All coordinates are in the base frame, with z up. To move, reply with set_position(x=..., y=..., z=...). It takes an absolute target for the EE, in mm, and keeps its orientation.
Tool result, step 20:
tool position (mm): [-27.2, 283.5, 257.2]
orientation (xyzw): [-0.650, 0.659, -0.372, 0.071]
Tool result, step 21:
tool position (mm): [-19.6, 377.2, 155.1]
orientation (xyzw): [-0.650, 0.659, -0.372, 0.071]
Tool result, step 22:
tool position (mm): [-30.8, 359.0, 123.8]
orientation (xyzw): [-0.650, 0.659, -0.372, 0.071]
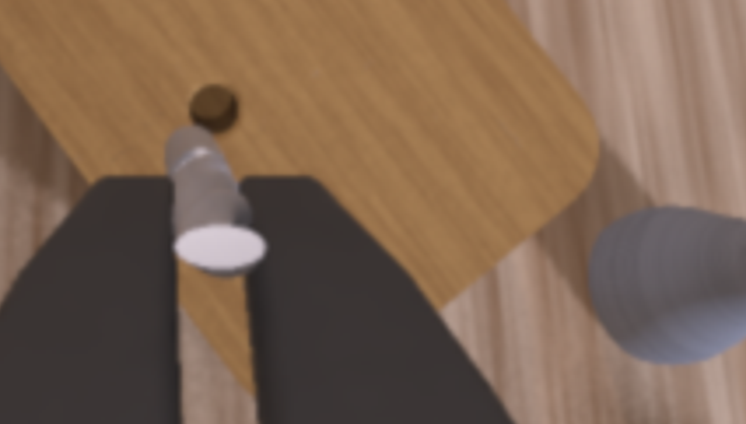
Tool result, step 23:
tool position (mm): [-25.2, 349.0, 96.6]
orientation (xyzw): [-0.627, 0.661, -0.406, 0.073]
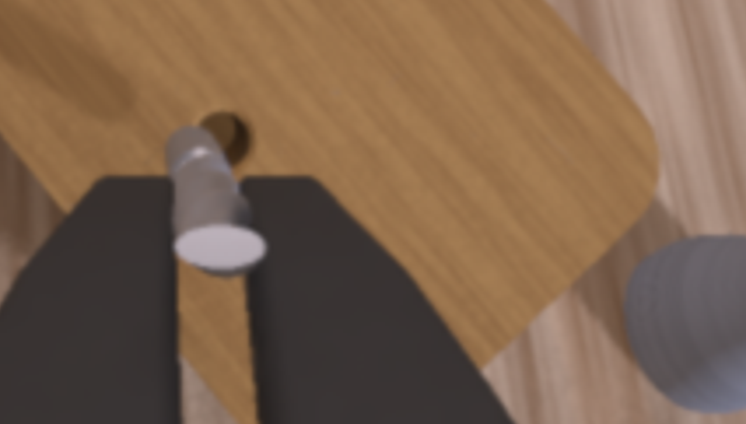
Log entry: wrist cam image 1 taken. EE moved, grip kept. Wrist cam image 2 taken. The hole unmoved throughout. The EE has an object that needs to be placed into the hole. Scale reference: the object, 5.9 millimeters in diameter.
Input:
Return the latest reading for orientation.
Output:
[-0.627, 0.661, -0.406, 0.073]

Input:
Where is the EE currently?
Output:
[-25.2, 349.0, 96.6]

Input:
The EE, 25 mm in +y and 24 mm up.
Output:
set_position(x=-25.2, y=374.0, z=120.6)

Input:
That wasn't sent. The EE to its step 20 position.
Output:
set_position(x=-27.2, y=283.5, z=257.2)
